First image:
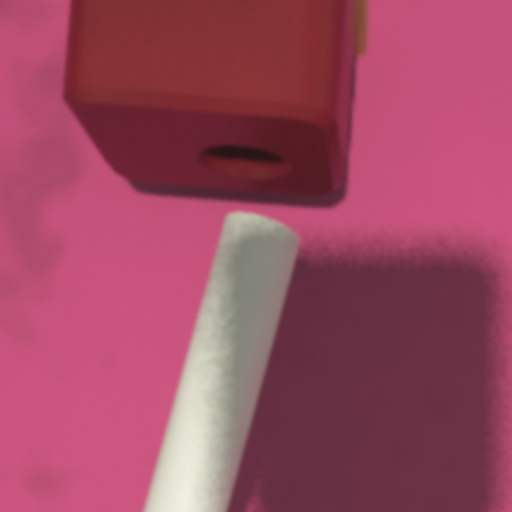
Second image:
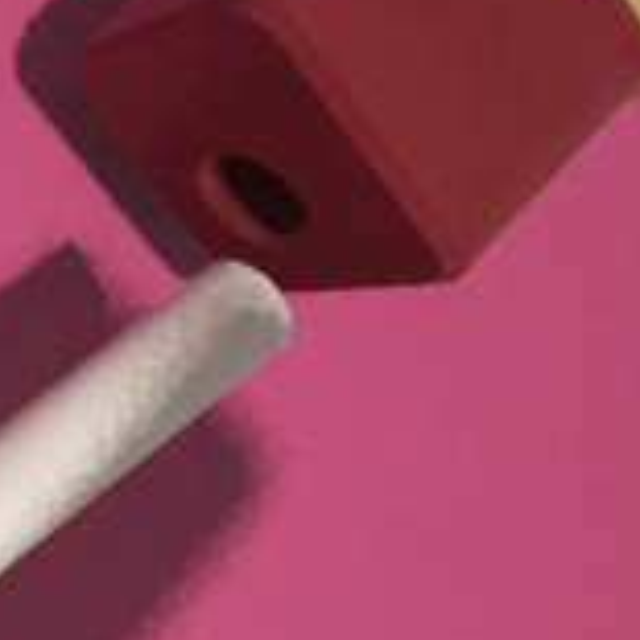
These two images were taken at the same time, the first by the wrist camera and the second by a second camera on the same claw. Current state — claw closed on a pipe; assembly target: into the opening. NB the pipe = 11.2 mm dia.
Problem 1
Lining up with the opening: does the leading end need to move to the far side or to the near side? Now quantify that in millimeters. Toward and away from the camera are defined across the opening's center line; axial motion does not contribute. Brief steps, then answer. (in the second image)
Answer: The second image: leading end at [246, 306], opening at [251, 202]
The first image: leading end at [262, 229], opening at [244, 162]
Let g be the gap along the axis, d the offset away from the second image's camera, and s the offset to the right in the second image
s ≈ 7.1 mm
In the second image it looks 8.1 mm out along the axis: 0.87 g + 0.5 d - 0.01 s = 8.1
In the first image it looks 3.4 mm across the axis (right is positive): 0.55 d + 0.84 s = 3.4
Solving: g = 12.1 mm, d = -4.7 mm
So: Far side, 4.7 mm
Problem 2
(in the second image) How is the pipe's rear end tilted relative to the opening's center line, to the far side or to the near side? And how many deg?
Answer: Near side, 8 degrees
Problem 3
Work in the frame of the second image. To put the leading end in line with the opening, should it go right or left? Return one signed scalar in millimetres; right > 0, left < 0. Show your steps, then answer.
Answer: Leading end at [246, 306], opening at [251, 202]
Gap along the axis ≈ 12.1 mm
Pushed straight in, it lands at [321, 227]
Its miss has a component of 67.6 px right
Scale that way ≈ 9.56 px/mm
Offset = 67.6 / 9.56 = 7.1 mm
So: -7.1
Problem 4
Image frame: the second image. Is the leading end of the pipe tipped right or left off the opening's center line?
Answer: Right
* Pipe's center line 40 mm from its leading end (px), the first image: [190, 492]
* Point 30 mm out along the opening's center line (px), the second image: [68, 392]
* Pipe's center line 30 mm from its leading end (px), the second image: [36, 470]
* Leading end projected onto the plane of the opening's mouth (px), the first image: [269, 148]
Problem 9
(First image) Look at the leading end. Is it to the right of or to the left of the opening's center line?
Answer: Right
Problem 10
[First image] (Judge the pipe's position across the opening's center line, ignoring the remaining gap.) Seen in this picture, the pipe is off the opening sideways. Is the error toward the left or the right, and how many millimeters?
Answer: Toward the right, 3.5 mm
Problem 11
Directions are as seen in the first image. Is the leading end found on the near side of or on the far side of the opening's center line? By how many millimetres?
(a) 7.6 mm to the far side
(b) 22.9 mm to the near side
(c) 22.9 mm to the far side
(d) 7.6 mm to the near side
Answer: d
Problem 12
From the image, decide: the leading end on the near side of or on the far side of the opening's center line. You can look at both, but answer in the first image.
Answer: Near side
